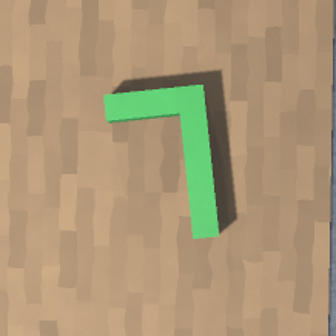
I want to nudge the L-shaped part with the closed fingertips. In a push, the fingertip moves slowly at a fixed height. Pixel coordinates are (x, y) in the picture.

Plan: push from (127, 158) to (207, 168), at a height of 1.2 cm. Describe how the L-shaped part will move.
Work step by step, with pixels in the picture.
In the picture, it goes mostly right.
The center of mass is at (180, 143).
The push's line passes below the center of mass.
Pushing right, below the center of mass, turns it counterclockwise.
Answer: It slides, and turns counterclockwise by about 15° (seen from above).
